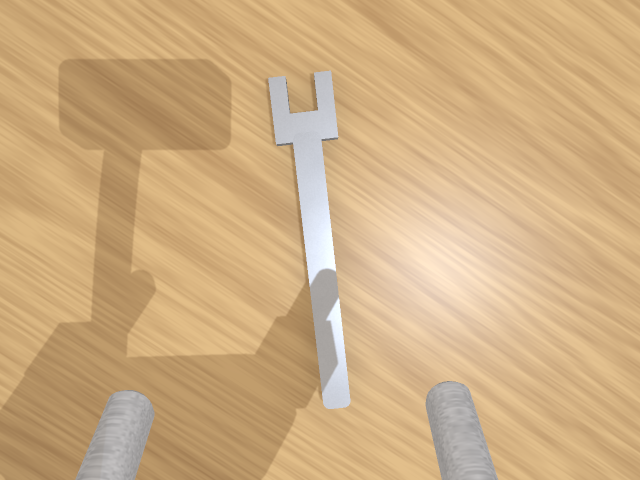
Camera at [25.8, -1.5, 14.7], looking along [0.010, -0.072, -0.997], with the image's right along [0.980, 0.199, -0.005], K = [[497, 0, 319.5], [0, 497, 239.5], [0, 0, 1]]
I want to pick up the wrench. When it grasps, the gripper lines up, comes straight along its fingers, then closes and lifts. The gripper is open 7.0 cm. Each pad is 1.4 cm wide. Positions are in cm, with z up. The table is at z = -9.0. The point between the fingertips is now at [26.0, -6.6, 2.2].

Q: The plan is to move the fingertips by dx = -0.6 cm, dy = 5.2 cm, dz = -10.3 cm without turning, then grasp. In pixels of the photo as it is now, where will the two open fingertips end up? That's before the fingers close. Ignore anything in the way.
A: [237, 201] and [390, 197]

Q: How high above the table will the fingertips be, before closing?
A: 0.9 cm

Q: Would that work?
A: No.

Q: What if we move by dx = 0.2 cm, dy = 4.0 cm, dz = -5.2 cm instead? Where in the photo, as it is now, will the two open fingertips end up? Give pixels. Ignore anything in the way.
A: [227, 238] and [424, 232]

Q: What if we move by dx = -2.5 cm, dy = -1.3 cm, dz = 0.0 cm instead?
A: [50, 432] and [319, 424]
